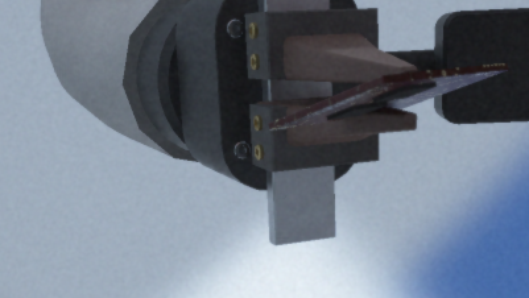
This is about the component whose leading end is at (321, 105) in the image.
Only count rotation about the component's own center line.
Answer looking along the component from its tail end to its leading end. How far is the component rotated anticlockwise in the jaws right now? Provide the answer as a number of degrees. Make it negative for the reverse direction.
-18
